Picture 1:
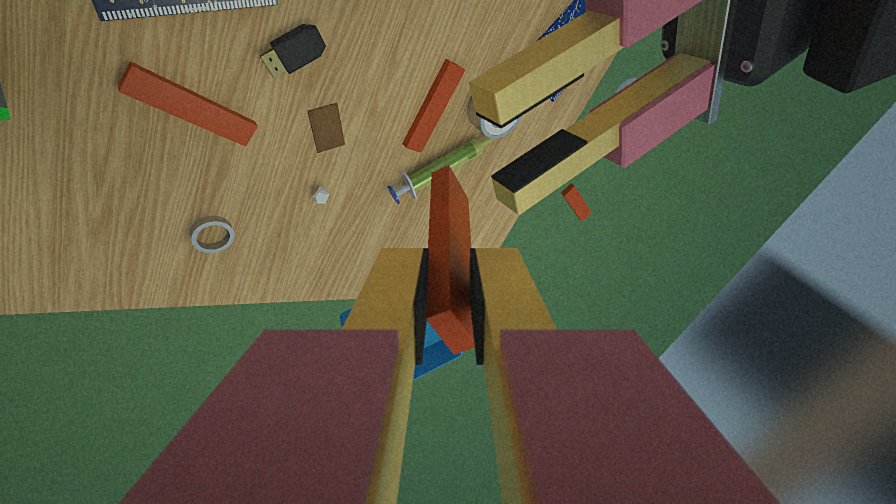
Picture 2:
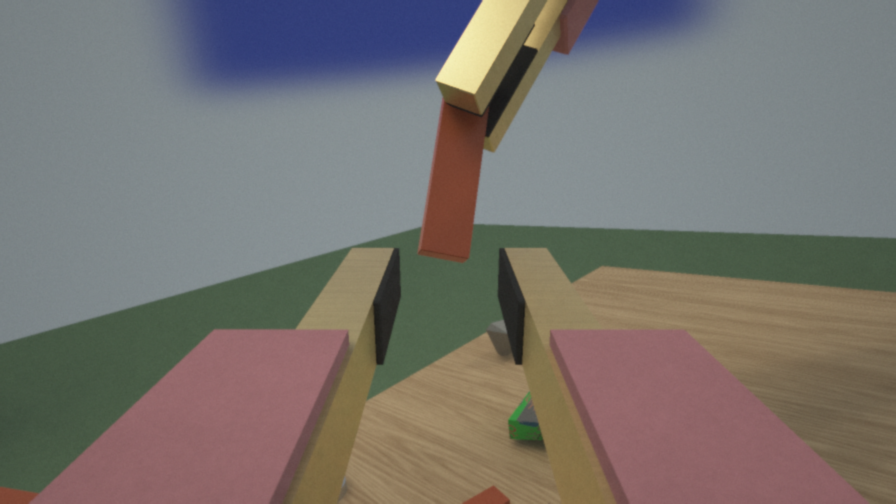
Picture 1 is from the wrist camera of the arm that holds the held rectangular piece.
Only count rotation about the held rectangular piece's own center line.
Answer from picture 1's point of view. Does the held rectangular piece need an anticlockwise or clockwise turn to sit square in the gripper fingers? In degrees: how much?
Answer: clockwise, 27°
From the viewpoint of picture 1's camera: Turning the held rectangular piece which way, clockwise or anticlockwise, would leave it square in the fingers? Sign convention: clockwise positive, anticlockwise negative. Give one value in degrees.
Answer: 27
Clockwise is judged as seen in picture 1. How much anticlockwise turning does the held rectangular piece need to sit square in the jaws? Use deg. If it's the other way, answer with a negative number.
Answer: -27
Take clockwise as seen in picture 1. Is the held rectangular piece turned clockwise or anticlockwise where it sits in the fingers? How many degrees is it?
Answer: anticlockwise, 27°
